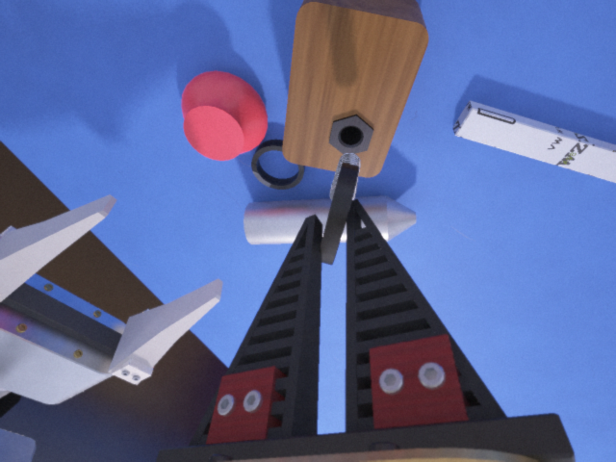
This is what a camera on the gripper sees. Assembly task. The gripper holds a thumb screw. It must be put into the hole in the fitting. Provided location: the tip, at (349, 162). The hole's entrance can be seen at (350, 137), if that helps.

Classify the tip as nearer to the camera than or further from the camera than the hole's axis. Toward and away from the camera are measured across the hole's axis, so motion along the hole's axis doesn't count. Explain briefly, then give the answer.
Tip at (349, 162), hole at (350, 137)
Gap along the axis ≈ 17.0 mm
Pushed straight in, it lands at (351, 141)
Its miss has a component of 4.2 px further from the camera
Scale that way ≈ 1.84 px/mm
Offset = 4.2 / 1.84 = 2.3 mm
Answer: further
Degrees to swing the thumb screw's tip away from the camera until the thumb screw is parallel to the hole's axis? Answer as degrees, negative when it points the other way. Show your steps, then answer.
If it were straight, the thumb screw would be seen about 35° from end-on
It's seen about 28° from end-on
Its rear end leans 35 - 28 = 7° nearer to the camera, so its tip points further from the camera
Answer: -7
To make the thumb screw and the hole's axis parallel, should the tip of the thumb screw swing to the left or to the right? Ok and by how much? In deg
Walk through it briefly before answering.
Tip at (349, 162)
50 mm back along its center line: (333, 232)
If it were straight, that would be at (343, 246)
The difference has a component of 11.3 px to the left
At about 2.92 px/mm, that's 11.3 / 2.92 = 3.9 mm
Its rear end leans asin(3.9 / 50) = 4° that way, so its tip points to the right
Answer: left, 4°
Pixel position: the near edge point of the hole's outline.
(351, 127)
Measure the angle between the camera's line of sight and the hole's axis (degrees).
32°
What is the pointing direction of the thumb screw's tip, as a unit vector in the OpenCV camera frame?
[0.20, -0.62, 0.75]
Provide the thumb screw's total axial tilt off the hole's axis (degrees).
9°
